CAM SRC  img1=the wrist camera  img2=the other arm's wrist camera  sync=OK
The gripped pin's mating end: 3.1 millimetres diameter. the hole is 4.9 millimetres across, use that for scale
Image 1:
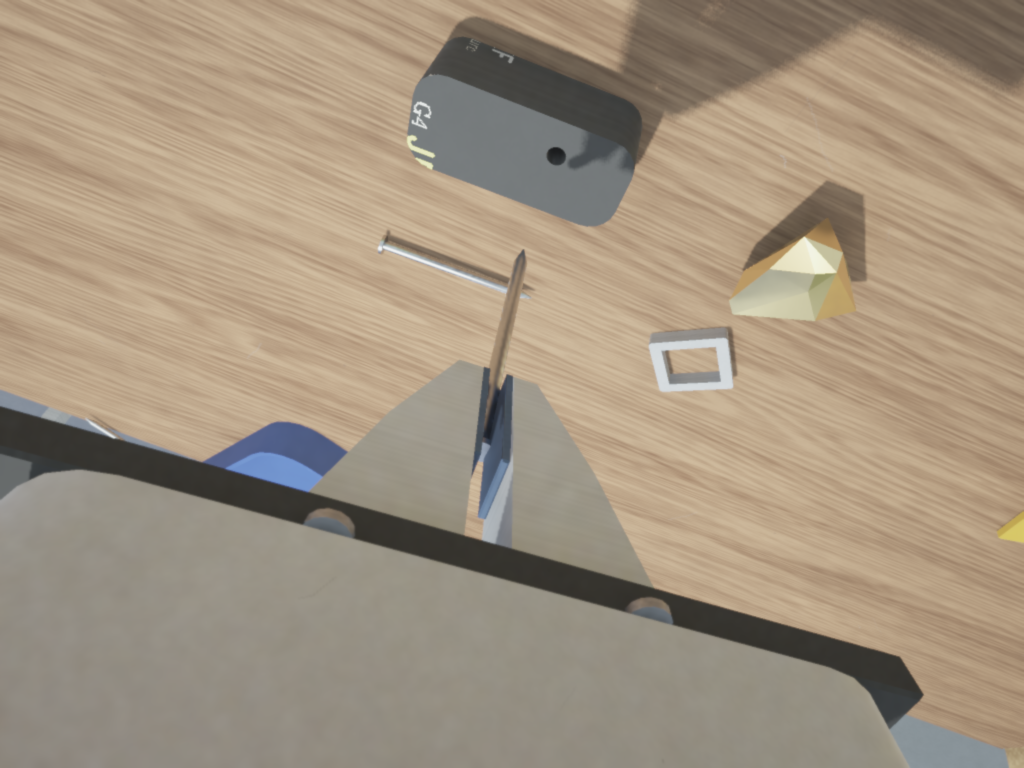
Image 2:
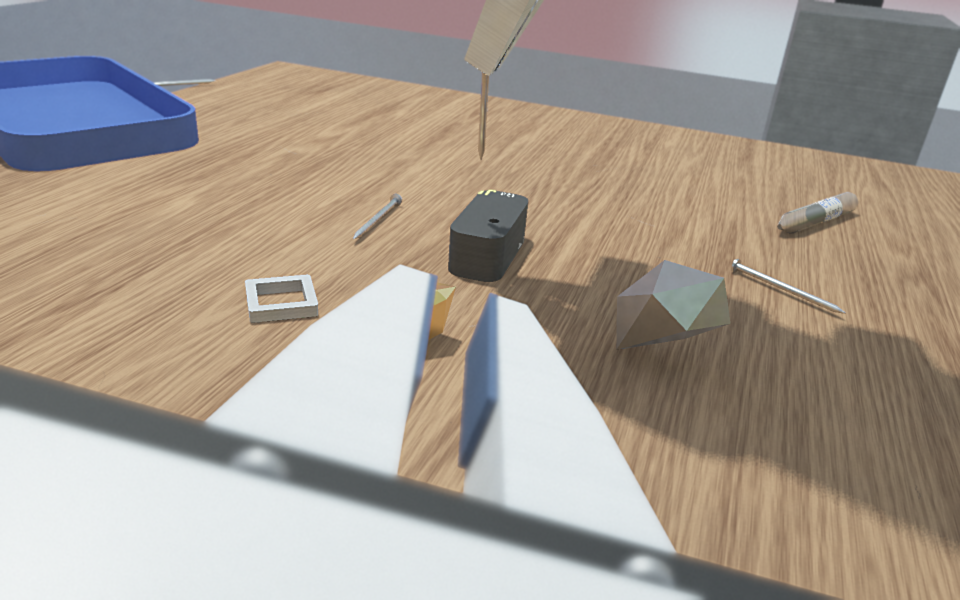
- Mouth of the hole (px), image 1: [556, 156]
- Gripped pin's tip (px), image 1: [523, 249]
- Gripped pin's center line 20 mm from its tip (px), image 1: [509, 312]
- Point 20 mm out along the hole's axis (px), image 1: [540, 204]
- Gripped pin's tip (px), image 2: [480, 160]
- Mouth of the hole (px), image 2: [494, 220]
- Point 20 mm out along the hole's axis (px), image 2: [497, 178]
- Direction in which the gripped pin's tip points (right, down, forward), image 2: [-0.05, 0.84, 0.54]
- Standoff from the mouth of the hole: 26.8 mm
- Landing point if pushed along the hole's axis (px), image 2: [476, 217]
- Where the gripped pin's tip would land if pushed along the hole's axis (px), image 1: [545, 183]
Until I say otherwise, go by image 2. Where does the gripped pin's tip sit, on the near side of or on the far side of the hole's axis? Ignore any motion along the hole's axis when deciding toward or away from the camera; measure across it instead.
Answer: Far side
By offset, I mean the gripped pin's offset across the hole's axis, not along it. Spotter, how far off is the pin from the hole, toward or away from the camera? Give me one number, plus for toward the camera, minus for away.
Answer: -2.1 mm
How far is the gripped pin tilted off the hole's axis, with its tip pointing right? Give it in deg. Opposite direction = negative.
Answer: 1
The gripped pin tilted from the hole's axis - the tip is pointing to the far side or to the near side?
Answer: Far side
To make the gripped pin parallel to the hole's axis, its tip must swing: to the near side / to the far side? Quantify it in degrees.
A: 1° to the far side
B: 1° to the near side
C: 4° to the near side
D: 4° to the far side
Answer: C
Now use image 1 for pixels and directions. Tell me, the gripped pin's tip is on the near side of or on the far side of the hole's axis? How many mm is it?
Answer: 8.2 mm to the far side
